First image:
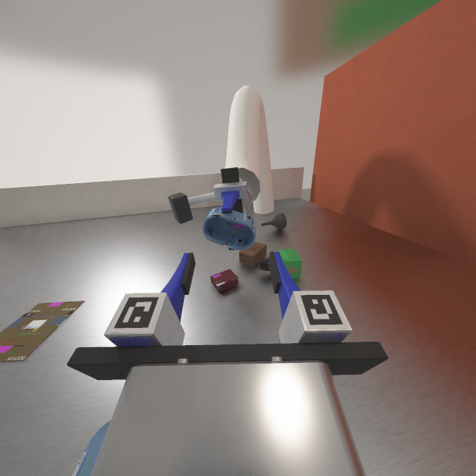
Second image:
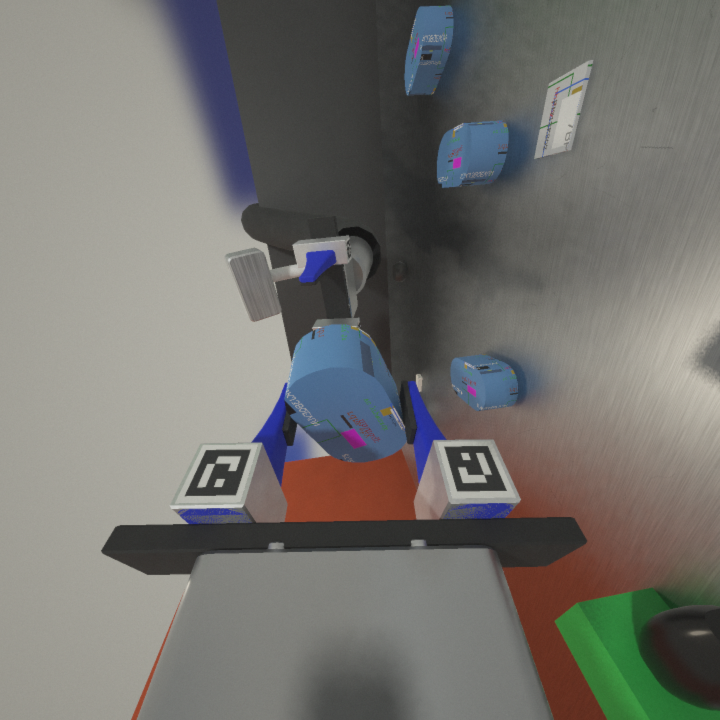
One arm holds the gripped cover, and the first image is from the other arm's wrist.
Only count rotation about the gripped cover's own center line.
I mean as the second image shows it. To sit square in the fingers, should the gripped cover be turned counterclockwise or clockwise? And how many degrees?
clockwise, 24.0°
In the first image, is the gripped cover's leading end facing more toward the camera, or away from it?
toward
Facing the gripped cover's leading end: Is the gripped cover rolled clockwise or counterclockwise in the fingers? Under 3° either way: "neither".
clockwise
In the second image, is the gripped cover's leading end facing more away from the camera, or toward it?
away
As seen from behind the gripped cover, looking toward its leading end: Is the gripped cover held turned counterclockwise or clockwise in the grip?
counterclockwise
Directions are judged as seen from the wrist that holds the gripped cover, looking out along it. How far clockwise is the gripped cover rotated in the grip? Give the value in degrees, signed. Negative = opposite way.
-24.0
